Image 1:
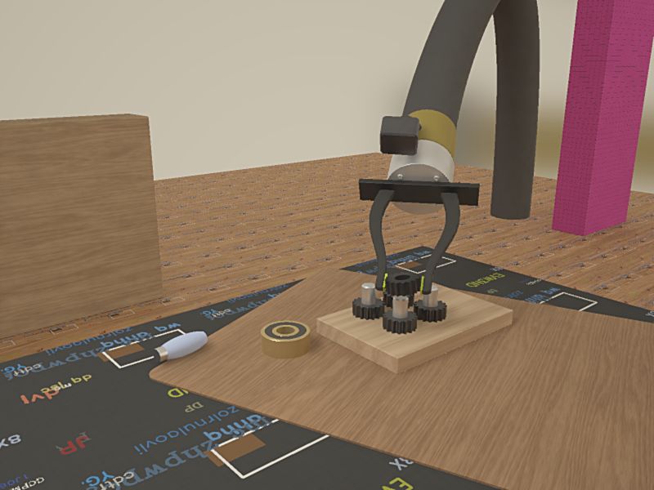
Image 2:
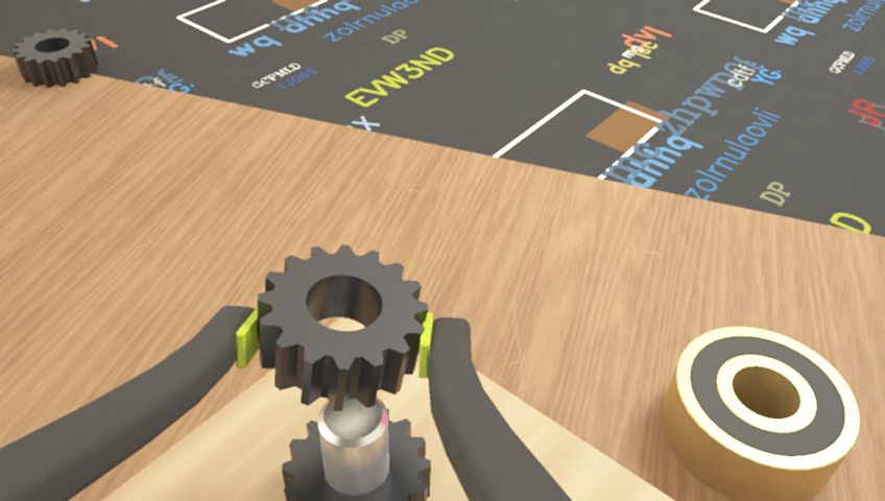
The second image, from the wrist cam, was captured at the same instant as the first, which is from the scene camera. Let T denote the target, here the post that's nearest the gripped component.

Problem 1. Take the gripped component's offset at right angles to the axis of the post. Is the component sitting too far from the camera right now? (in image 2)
Yes

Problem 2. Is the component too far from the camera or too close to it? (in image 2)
Too far from the camera, by 8.7 mm.

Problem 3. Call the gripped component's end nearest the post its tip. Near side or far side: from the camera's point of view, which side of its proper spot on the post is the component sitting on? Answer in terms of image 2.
Far side

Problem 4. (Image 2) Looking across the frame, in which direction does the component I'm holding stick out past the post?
To the left.

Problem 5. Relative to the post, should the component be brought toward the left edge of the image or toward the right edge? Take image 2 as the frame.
It should be brought toward the right edge.

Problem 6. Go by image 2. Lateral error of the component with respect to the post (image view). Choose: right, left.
Left

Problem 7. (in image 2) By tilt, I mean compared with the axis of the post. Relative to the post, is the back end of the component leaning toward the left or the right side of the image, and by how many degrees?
Toward the right side, 8 degrees

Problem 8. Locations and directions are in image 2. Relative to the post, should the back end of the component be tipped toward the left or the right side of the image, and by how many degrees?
Toward the left side, 8 degrees
